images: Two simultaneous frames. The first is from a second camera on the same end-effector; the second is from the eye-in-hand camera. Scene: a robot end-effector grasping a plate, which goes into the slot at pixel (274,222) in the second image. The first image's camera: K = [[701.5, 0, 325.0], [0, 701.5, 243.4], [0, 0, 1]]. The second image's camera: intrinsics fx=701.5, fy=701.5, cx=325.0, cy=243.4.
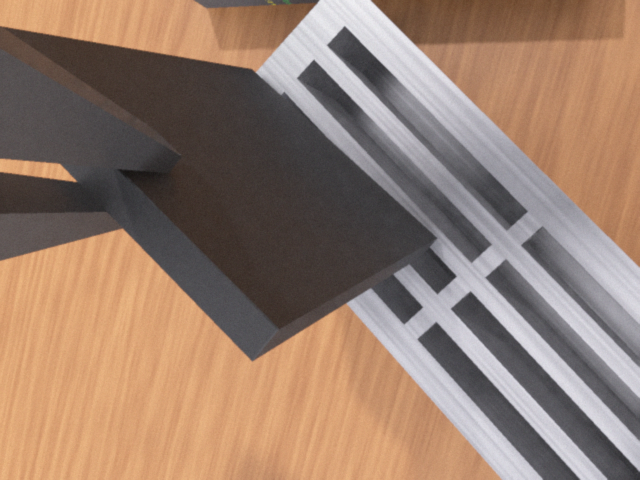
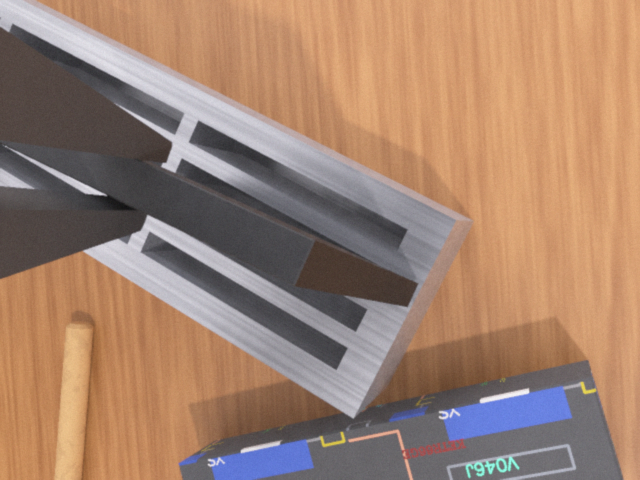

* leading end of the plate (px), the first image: (334, 160)
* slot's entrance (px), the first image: (358, 189)
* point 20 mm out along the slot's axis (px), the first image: (334, 185)
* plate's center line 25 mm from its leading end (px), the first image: (291, 164)
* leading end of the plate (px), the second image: (299, 242)
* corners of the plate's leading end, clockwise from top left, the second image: (201, 184), (418, 283), (407, 307), (191, 205)
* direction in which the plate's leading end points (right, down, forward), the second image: [0.28, 0.12, 0.95]
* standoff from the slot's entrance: 2.3 mm
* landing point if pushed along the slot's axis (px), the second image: (302, 242)
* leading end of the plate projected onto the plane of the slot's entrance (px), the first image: (337, 161)
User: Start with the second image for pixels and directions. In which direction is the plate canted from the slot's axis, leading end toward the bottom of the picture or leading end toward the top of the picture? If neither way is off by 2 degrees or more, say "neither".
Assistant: down
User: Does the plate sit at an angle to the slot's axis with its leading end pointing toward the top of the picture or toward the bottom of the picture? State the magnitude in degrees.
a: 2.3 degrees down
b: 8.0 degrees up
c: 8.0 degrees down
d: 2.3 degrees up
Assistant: c
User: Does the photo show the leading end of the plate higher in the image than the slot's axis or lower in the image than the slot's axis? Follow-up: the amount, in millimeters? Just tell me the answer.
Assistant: 5.3 mm lower
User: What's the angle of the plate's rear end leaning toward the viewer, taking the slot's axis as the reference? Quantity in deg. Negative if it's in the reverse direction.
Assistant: 2.2
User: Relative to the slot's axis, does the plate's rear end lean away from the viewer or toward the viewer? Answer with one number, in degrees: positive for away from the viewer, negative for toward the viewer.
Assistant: -2.2
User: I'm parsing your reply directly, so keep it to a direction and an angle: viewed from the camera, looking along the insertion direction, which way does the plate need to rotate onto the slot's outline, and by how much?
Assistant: clockwise 4.1°
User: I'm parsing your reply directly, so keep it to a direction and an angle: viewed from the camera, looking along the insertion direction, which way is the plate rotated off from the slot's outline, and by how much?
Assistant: counterclockwise 4.1°
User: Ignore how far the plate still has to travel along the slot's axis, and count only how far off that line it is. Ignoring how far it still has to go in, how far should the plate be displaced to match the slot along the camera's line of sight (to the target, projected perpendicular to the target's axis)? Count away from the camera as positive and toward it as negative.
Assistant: +7.6 mm
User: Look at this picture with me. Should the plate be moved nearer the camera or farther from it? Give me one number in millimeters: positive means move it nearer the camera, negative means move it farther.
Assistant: -7.6 mm
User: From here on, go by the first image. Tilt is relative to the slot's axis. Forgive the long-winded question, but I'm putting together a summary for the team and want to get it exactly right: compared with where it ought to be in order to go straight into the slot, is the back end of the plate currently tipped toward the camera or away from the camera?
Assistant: Away
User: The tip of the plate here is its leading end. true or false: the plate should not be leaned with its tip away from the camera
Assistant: false
